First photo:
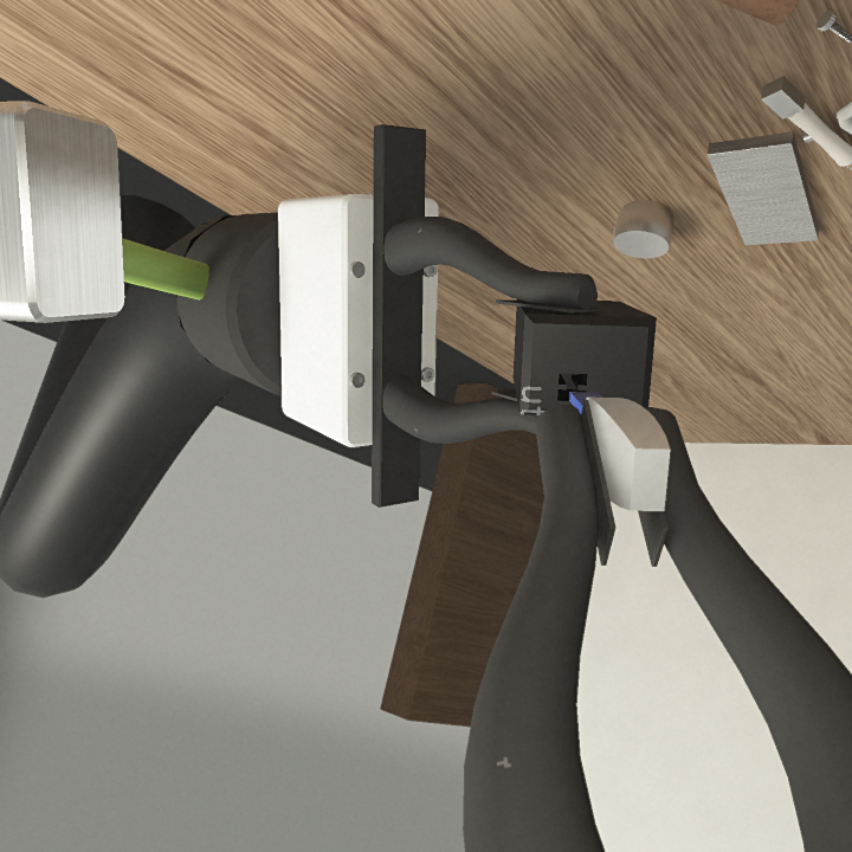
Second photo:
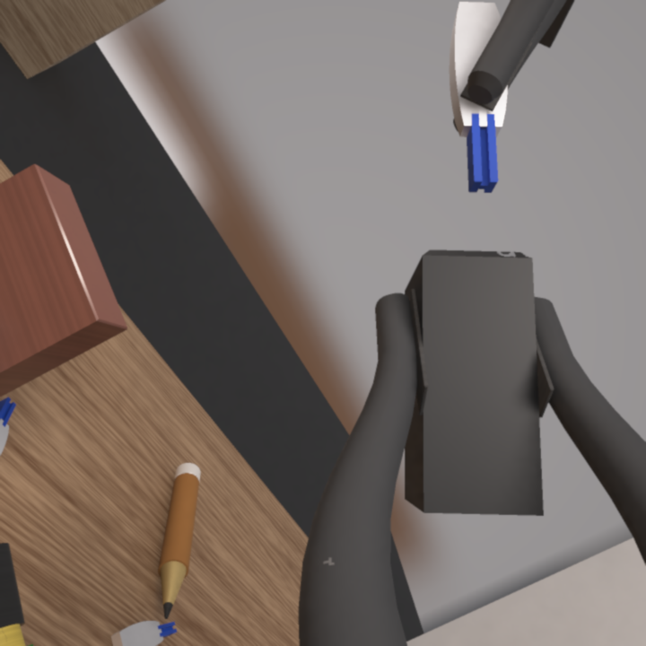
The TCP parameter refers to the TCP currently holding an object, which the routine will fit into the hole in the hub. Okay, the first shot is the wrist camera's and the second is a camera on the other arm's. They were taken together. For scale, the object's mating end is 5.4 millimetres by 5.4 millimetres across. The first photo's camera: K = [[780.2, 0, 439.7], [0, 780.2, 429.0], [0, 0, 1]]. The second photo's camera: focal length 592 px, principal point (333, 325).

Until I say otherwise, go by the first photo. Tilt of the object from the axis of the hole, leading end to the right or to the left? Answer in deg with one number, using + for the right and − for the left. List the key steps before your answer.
Leading end at (582, 405)
30 mm back along its center line: (617, 444)
If it were straight, that would be at (604, 443)
The difference has a component of 12.9 px to the right
At about 6.42 px/mm, that's 12.9 / 6.42 = 2.0 mm
Its tail end leans asin(2.0 / 30) = 4° that way, so its leading end points to the left
=> -4
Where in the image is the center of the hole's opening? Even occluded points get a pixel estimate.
(572, 387)
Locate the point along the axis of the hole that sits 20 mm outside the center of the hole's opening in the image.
(583, 406)
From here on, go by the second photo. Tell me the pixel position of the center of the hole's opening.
(484, 264)
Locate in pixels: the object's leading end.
(483, 187)
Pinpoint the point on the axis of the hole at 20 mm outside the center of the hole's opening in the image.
(482, 180)
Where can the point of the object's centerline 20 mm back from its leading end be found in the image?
(479, 111)
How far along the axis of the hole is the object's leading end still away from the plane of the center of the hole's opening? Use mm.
18.4 mm
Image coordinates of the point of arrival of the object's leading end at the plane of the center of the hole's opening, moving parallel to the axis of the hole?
(485, 264)
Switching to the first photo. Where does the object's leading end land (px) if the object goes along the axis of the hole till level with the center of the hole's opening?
(572, 388)
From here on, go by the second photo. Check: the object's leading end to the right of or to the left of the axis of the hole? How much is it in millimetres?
0.2 mm right
